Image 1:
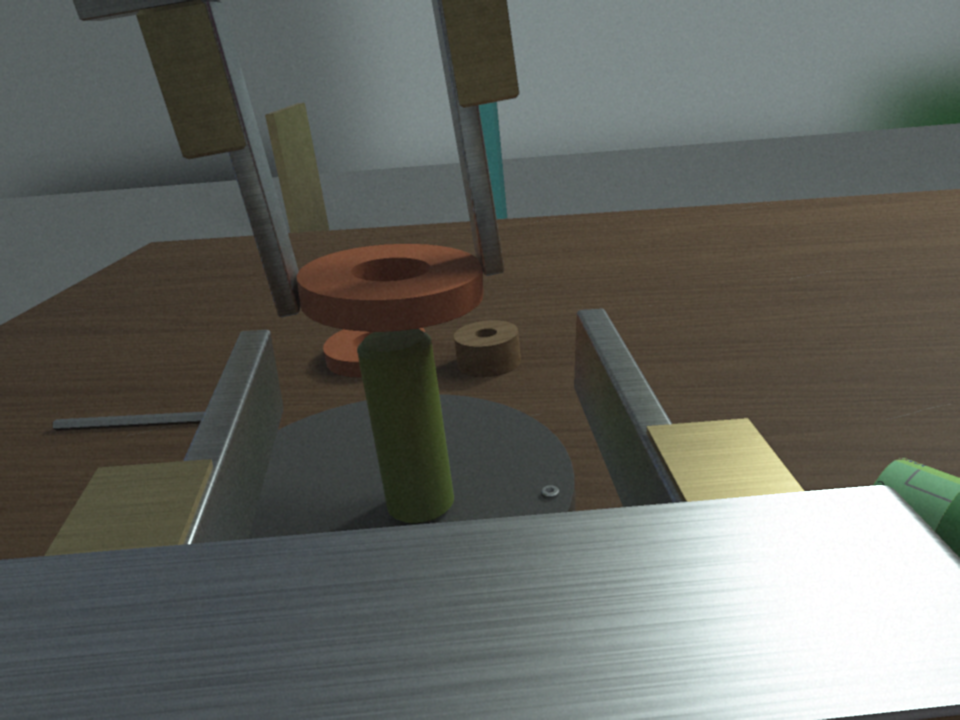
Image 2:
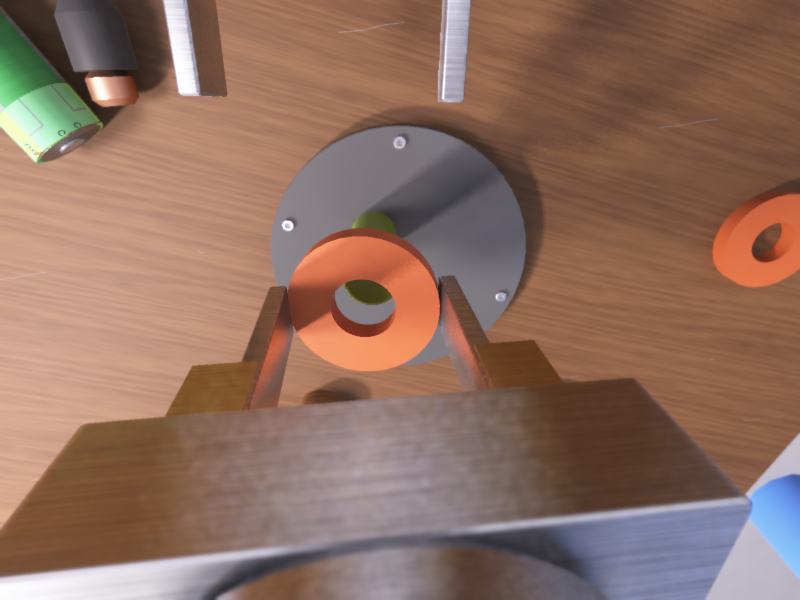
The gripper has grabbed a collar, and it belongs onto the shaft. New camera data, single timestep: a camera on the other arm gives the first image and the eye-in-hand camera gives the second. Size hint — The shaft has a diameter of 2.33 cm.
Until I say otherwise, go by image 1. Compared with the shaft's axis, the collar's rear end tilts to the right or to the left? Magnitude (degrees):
right, 5°

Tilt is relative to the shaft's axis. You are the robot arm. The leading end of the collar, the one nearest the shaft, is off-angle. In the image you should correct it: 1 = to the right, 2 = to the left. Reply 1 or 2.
1

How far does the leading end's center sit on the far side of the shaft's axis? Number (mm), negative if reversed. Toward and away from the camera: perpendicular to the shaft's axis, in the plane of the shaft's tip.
0.4
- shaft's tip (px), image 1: (393, 338)
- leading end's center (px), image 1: (393, 298)
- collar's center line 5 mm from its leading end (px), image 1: (391, 282)
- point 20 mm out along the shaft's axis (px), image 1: (383, 277)
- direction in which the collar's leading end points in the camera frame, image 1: [0.02, 0.91, 0.41]
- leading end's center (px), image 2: (366, 297)
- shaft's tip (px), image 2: (371, 282)
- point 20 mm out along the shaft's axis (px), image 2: (370, 305)
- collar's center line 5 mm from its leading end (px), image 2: (364, 303)
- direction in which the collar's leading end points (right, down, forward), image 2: [0.04, -0.47, 0.88]
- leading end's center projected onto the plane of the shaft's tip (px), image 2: (366, 283)
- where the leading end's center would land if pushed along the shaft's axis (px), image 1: (399, 336)

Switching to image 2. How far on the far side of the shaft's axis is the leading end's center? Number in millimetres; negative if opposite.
0.6

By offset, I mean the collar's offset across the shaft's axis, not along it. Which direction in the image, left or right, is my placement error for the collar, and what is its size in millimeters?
Left, 1.9 mm
